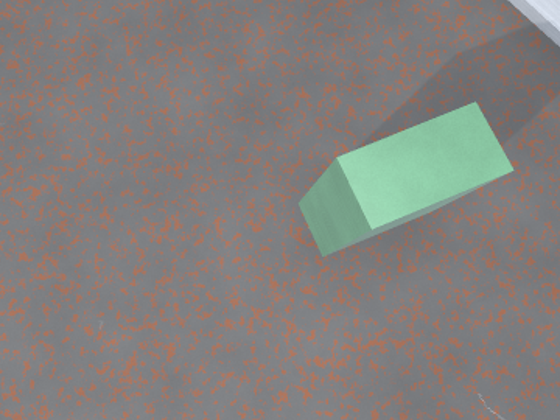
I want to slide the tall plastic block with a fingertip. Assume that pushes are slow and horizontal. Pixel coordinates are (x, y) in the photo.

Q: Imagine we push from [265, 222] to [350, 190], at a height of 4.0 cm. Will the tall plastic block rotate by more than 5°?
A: Yes
